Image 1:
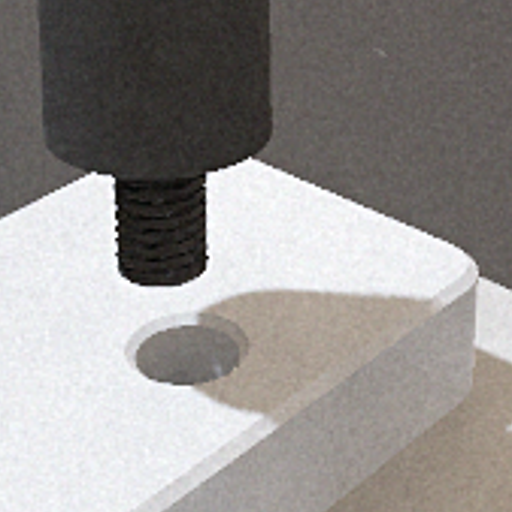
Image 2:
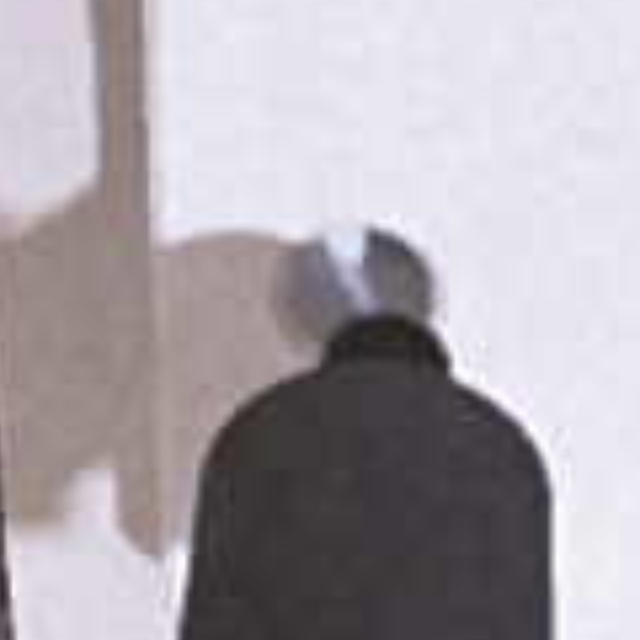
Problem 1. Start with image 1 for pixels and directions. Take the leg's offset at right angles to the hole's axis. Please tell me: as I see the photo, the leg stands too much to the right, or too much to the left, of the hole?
Too much to the left
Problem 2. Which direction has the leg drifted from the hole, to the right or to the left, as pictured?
It has drifted to the left.
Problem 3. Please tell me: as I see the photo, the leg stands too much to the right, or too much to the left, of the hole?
Too much to the left
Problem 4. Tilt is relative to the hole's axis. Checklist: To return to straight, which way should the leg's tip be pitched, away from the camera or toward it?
The tip should be pitched 4° away from the camera.
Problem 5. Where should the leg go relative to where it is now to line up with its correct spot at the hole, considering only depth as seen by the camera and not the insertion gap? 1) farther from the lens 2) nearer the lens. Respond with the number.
2
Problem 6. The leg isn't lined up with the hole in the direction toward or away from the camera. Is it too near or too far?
Too far
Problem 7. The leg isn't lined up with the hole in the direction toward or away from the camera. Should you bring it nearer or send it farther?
Nearer
